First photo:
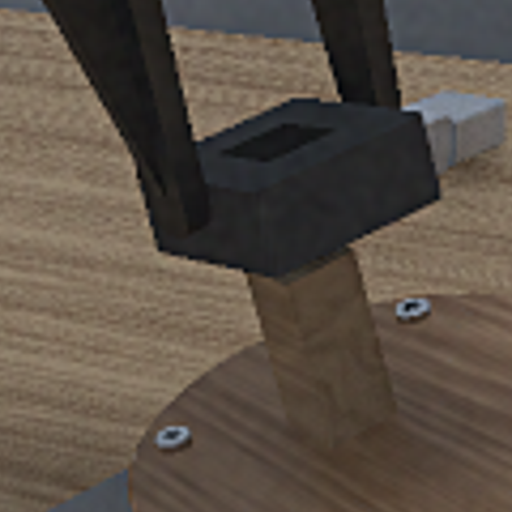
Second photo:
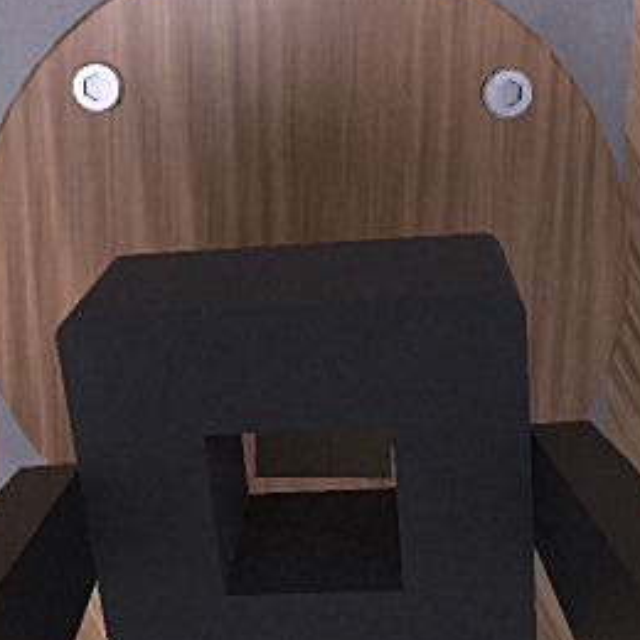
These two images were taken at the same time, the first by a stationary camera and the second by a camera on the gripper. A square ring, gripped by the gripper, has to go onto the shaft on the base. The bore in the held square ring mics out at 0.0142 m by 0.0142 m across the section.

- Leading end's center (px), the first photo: (298, 225)
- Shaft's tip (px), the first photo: (298, 257)
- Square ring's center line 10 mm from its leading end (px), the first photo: (283, 167)
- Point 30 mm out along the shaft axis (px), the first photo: (252, 91)
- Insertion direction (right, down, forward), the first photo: [0.29, 0.86, 0.42]
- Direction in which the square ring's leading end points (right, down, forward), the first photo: [0.27, 0.91, 0.30]
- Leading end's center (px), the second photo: (317, 421)
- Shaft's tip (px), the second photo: (323, 412)
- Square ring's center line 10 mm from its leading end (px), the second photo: (309, 482)
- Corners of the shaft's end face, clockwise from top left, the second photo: (254, 345), (394, 347), (391, 478), (254, 477)
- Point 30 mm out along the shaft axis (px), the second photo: (330, 587)
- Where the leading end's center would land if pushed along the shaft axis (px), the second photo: (317, 397)
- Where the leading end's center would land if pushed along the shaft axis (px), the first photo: (306, 257)
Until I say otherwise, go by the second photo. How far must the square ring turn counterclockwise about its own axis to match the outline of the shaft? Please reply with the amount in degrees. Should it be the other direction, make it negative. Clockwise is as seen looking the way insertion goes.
-6
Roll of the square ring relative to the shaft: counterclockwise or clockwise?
Counterclockwise
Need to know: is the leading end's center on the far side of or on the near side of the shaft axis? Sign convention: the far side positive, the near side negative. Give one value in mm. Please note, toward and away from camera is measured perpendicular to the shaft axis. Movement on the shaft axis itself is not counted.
-1.6
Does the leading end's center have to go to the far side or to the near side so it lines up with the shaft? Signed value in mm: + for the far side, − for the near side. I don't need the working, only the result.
1.6
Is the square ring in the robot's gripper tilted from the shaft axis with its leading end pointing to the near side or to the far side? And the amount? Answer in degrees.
Near side, 6°
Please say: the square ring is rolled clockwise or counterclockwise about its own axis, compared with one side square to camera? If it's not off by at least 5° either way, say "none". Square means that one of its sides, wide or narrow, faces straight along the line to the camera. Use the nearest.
Counterclockwise
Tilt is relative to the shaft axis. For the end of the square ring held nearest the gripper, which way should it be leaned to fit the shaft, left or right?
right
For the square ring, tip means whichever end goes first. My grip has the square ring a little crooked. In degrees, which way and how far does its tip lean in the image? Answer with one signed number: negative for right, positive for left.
-4°
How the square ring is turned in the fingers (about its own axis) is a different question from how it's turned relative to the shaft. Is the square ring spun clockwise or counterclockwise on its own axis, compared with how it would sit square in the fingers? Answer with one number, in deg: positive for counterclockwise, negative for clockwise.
0
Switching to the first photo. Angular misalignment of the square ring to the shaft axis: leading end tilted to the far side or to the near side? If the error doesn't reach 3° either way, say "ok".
Near side
